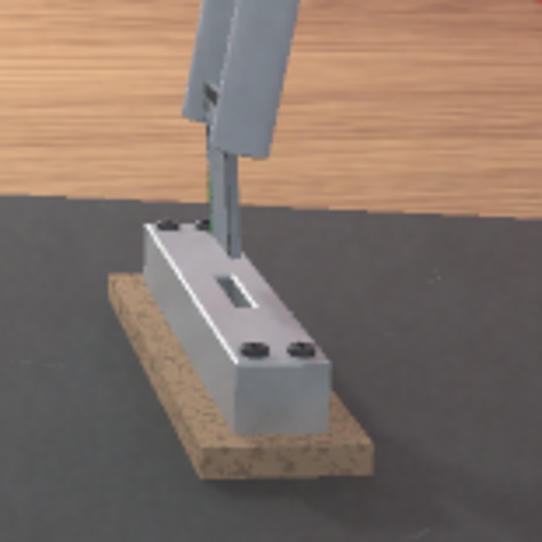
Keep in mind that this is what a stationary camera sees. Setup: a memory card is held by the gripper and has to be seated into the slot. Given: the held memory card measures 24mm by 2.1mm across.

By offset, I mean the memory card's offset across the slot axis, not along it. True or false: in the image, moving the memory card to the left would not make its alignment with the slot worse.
False

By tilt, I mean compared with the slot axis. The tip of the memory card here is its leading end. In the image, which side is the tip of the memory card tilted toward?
Right

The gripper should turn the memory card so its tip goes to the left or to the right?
So the tip goes to the left.

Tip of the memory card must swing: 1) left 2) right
1
